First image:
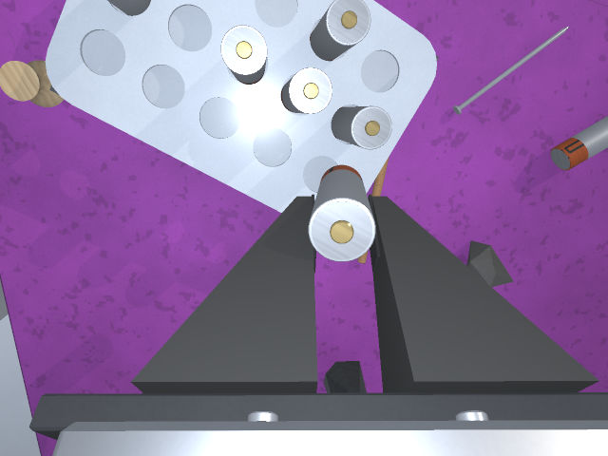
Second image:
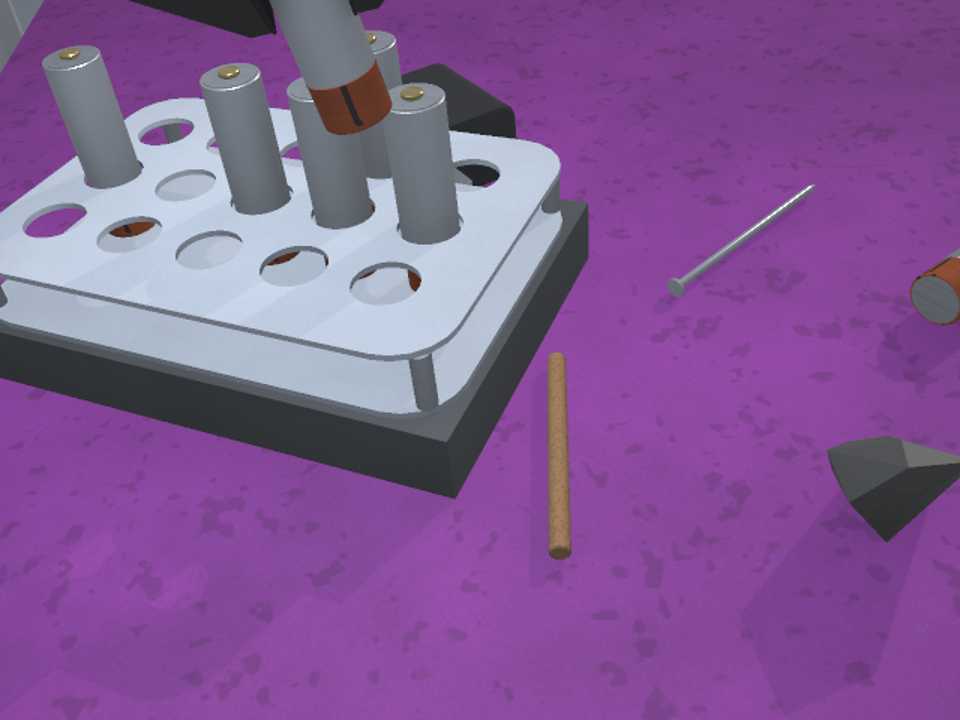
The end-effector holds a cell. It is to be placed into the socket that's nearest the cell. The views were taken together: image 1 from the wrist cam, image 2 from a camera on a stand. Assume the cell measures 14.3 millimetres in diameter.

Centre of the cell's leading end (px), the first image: (341,186)
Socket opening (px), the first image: (321,174)
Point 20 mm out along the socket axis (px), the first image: (329,182)
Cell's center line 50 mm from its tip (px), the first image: (341,231)
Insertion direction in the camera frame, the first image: [-0.11, -0.29, 0.95]
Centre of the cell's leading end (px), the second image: (359,116)
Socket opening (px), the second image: (385,282)
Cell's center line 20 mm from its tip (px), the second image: (320,23)
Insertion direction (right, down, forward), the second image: [0.08, 0.75, 0.66]
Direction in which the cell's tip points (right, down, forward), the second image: [0.28, 0.71, 0.65]
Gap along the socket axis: 39.7 mm
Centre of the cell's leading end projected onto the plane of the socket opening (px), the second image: (387,276)
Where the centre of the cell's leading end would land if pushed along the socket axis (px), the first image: (323,169)

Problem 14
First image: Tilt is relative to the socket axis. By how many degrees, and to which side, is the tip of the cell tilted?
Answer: 11° to the right

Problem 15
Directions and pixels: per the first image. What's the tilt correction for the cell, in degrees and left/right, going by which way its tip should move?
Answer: 11° left

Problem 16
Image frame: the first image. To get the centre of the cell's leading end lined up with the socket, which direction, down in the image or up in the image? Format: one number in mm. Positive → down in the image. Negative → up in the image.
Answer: 2.4

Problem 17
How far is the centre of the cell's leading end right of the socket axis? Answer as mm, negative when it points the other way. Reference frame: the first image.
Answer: 0.6
